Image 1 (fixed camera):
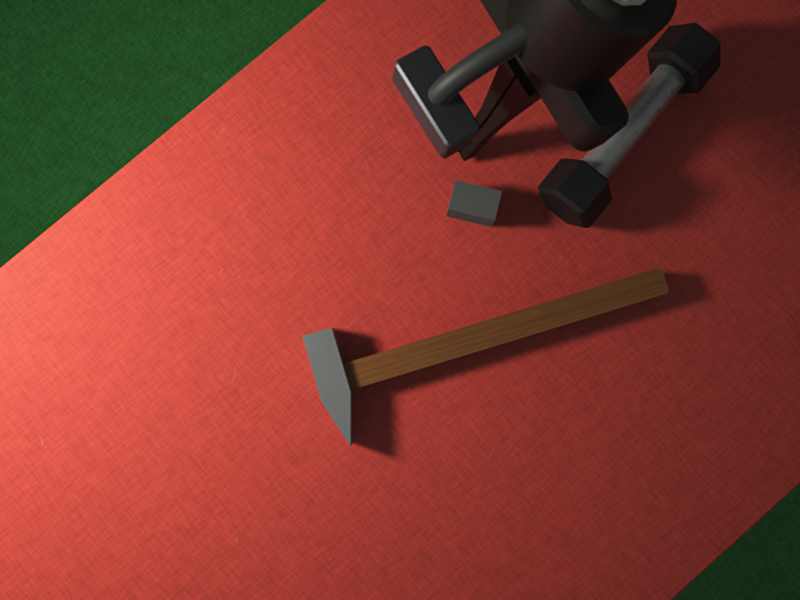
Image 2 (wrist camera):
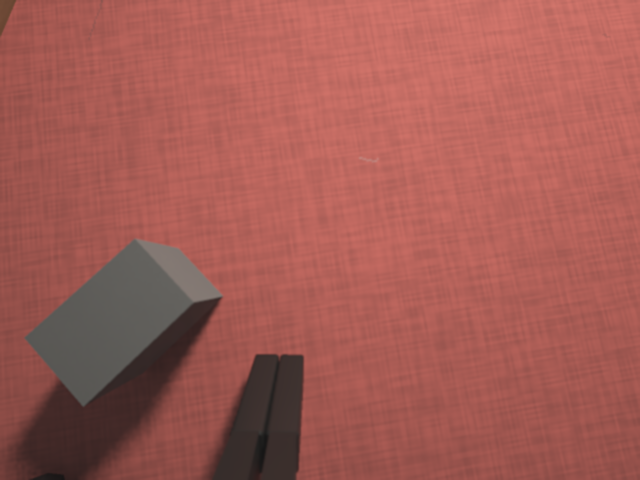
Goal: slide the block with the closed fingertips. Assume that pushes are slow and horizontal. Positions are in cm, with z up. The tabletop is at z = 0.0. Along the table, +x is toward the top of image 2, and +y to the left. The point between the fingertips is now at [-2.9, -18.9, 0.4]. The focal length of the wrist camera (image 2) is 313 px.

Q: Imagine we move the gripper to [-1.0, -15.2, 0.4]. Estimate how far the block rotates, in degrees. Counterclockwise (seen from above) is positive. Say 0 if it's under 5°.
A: 27

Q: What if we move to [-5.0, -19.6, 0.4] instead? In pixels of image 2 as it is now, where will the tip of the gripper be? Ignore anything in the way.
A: [298, 438]

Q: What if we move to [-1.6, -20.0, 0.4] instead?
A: [313, 325]

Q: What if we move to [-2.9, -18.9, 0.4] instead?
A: [279, 369]

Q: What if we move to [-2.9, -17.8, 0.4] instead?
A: [242, 369]

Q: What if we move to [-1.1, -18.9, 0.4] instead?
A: [280, 310]
